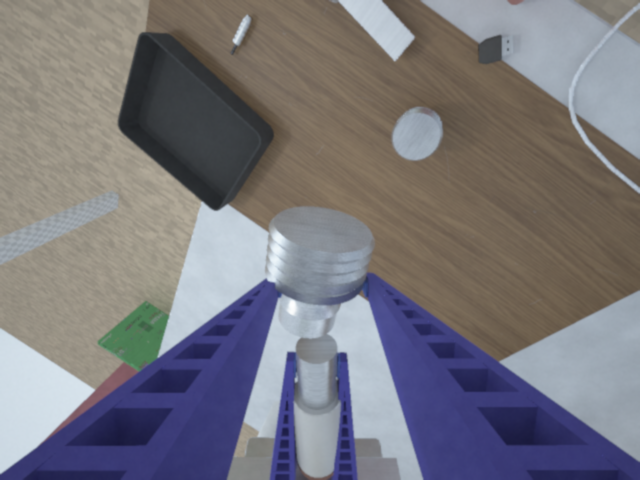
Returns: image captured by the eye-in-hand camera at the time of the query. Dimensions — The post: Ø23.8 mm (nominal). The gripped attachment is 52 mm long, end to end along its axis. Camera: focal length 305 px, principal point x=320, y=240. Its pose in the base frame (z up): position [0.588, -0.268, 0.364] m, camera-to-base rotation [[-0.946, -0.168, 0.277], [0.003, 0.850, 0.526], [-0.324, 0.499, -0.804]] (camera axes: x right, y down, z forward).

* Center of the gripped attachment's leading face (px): x=306, y=316
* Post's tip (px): x=316, y=346
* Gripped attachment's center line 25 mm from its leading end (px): x=313, y=277
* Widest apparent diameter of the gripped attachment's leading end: 57 px
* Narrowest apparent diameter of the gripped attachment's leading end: 40 px
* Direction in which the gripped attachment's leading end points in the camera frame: [-0.16, 0.87, 0.47]
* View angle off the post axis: 43°
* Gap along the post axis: 25.8 mm
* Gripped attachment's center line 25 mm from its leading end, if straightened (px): x=305, y=276
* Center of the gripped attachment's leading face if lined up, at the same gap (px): x=315, y=311
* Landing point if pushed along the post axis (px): x=307, y=352

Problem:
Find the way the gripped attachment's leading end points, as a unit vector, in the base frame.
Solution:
[0.14, 0.98, 0.11]

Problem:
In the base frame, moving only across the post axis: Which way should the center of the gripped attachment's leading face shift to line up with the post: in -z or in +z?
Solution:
-z

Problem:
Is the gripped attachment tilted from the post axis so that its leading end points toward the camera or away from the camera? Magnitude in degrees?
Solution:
1° away

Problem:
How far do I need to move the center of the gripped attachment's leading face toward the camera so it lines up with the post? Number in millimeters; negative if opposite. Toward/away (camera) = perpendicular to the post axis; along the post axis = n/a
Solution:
-3.9

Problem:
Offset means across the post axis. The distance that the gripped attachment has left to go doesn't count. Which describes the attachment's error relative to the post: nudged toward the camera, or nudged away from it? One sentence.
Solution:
It's nudged toward the camera.

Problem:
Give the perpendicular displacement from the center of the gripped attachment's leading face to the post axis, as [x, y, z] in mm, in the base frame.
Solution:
[-3.1, 0.3, -5.4]

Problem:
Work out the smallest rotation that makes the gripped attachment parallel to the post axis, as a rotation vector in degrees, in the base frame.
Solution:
[-2, -1, 10]
